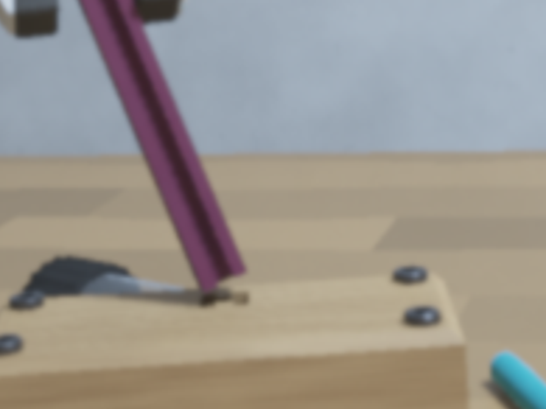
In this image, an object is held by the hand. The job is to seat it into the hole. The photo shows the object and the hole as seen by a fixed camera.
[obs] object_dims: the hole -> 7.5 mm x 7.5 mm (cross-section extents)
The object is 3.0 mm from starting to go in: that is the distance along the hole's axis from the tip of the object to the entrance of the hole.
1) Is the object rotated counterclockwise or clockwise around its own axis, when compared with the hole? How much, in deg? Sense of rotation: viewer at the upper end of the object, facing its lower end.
Can't tell exactly from this view: somewhere between 12 degrees clockwise and 16 degrees counterclockwise. I'd look again from closer, or from another side.

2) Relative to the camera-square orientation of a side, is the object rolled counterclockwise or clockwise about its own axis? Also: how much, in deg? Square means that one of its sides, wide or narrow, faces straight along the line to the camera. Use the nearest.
Hard to tell from this view: somewhere between 15 degrees clockwise and 14 degrees counterclockwise. I'd look again from closer, or from another side.

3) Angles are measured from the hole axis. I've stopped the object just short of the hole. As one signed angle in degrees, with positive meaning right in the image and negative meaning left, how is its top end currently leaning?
-19°

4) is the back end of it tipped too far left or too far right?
left

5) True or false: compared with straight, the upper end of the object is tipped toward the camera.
False

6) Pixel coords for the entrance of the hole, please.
[224, 299]

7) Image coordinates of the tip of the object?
[223, 280]

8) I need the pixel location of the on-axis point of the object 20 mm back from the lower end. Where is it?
[172, 160]

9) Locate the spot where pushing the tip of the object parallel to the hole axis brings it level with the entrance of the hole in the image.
[224, 299]
